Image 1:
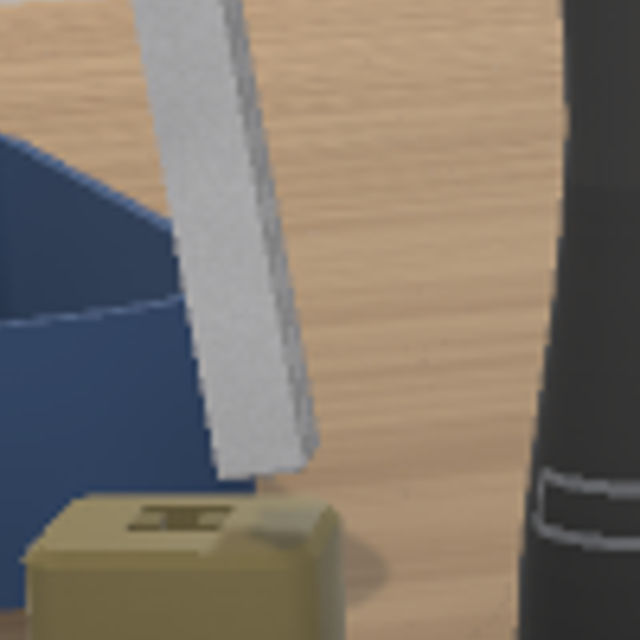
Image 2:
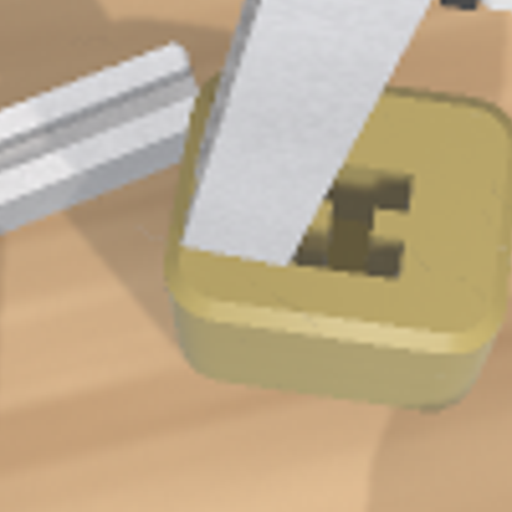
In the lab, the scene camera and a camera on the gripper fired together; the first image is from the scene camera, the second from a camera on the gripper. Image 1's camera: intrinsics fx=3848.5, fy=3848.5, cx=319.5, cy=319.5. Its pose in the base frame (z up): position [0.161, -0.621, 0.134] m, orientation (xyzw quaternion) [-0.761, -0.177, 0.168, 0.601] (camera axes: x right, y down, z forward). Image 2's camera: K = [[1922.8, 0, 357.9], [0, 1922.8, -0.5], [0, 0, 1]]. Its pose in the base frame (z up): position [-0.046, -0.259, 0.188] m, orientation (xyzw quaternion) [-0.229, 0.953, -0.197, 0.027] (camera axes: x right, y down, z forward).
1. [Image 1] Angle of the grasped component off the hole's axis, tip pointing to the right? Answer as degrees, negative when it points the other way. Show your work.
Tip at (270, 466)
30 mm back along its center line: (217, 173)
If it were straight, that would be at (256, 169)
The difference has a component of 39.0 px to the left
At about 10.22 px/mm, that's 39.0 / 10.22 = 3.8 mm
Its upper end leans asin(3.8 / 30) = 7° that way, so its tip points to the right
So: 7
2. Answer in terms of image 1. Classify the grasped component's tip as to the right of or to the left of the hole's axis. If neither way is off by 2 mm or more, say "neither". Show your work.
Tip at (270, 466), hole at (180, 518)
Gap along the axis ≈ 5.0 mm
Pushed straight in, it lands at (273, 514)
Its miss has a component of 92.6 px to the right
Scale that way ≈ 10.03 px/mm
Offset = 92.6 / 10.03 = 9.2 mm
So: right
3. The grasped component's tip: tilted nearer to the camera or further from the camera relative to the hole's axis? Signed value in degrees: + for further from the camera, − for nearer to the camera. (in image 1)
-1
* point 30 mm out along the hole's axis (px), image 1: (165, 224)
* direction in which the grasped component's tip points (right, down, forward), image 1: [0.17, 0.96, 0.20]
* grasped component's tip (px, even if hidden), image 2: (242, 206)
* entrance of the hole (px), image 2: (352, 218)
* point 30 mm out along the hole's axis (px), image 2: (367, 98)
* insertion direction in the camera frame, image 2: [-0.04, 0.39, 0.92]
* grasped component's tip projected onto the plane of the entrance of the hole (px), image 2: (243, 223)
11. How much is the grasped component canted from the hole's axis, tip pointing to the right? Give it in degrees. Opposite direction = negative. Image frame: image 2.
-7
